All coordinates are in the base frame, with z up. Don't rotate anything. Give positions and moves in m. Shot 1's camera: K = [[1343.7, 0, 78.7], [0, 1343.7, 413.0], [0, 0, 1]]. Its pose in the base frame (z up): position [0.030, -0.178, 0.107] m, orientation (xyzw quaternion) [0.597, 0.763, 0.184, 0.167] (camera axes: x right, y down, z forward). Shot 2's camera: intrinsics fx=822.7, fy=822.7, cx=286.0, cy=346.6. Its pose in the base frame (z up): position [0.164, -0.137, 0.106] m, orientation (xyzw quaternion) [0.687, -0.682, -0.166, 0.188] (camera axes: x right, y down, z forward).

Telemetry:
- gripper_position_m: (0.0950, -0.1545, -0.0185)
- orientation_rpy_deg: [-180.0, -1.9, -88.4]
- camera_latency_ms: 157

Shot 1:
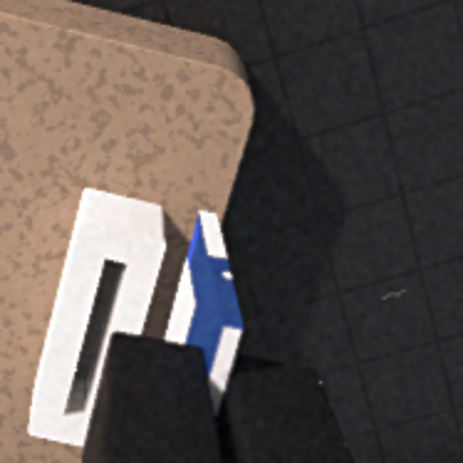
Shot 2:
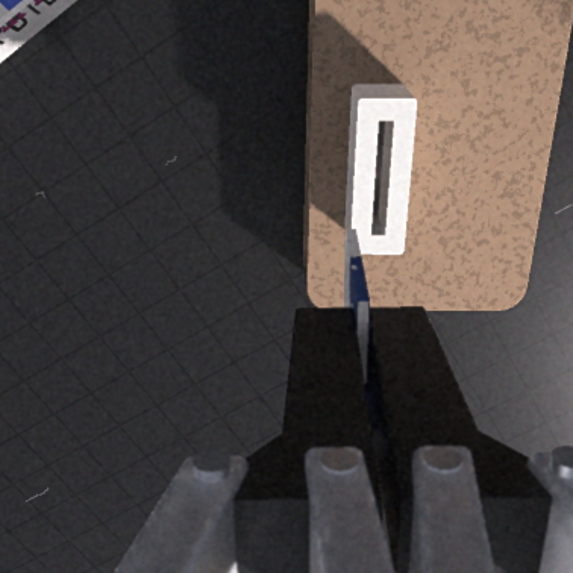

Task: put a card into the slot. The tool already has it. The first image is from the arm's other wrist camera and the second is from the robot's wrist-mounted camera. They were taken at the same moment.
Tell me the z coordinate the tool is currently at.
-0.0185 m

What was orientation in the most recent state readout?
[-180.0, -1.9, -88.4]

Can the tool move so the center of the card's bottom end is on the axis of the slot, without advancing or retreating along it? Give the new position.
(0.1113, -0.1623, -0.0185)
